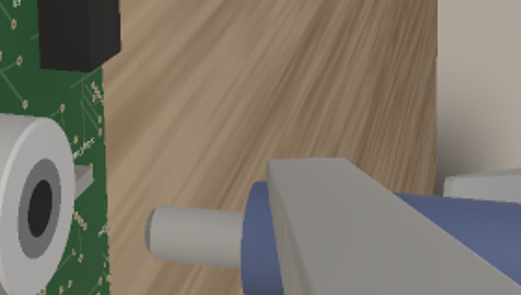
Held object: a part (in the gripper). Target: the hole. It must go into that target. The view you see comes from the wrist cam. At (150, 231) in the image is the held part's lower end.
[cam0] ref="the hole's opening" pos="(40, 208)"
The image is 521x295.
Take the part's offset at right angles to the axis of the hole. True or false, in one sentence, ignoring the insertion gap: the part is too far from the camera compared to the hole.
True, it is too far from the camera.
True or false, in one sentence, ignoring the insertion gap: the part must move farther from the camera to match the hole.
False, it must not move farther from the camera.
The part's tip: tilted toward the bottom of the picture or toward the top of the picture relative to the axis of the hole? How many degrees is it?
down, 1.5°
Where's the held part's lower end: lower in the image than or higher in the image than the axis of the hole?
lower
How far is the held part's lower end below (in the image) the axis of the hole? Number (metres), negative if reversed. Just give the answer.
+0.001
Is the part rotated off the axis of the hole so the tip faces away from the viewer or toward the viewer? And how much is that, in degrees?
toward, 0.9°
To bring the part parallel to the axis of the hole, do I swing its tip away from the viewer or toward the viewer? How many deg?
away, 0.9°
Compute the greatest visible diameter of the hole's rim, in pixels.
58 px
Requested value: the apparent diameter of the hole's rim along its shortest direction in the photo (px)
23 px
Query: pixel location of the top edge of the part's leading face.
(152, 212)
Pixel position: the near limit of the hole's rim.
(28, 206)
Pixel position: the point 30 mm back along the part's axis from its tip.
(451, 262)
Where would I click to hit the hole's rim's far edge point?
(51, 209)
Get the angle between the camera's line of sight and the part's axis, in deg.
72.5°
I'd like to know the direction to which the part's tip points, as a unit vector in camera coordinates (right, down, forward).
[-0.95, 0.00, 0.32]
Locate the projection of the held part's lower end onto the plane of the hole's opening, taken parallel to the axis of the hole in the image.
(67, 219)
